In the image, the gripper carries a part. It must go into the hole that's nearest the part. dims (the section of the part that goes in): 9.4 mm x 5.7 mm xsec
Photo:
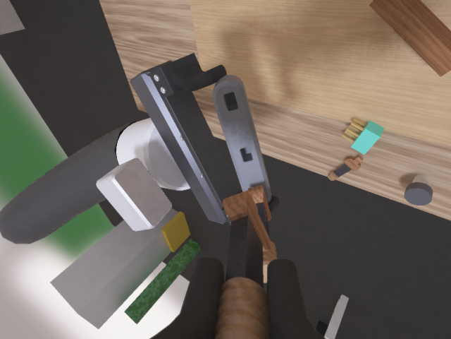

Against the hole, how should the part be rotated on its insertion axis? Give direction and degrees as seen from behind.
Clockwise 9°

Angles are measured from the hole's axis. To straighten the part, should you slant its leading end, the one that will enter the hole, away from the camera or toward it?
toward

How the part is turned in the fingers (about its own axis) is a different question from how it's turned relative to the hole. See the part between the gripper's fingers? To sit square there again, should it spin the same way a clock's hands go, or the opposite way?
It should spin the same way as a clock's hands, by 22°.

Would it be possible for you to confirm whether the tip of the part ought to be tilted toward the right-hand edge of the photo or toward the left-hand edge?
It ought to be tilted toward the left-hand edge.
